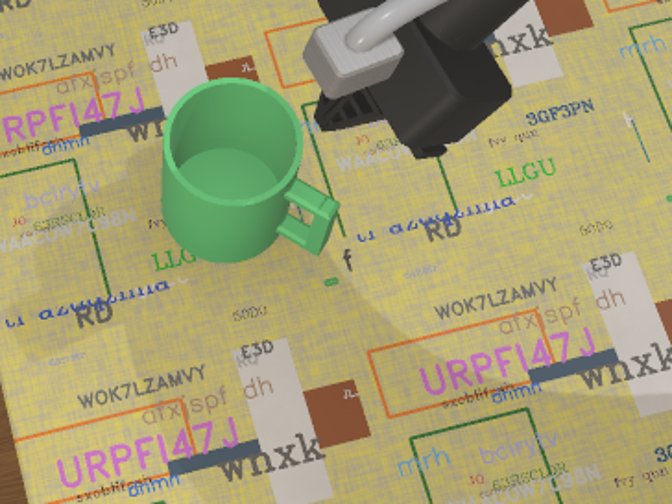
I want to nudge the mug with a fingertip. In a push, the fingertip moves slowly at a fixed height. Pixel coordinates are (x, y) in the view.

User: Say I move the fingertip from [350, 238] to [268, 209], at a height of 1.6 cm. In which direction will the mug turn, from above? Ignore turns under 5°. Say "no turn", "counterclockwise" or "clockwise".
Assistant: no turn
